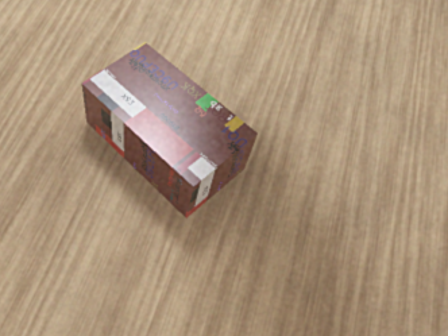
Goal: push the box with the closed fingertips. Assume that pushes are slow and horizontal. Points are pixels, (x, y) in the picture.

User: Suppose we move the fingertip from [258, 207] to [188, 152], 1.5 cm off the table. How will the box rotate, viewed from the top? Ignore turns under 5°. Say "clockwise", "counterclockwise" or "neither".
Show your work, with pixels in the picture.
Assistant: In the picture, it goes mostly left.
The center of mass is at [165, 127]. Projected to the push's height, it's at [164, 133].
The push's line passes through the center of mass.
Pushing left, through the center of mass, slides it with almost no turn.
Answer: neither
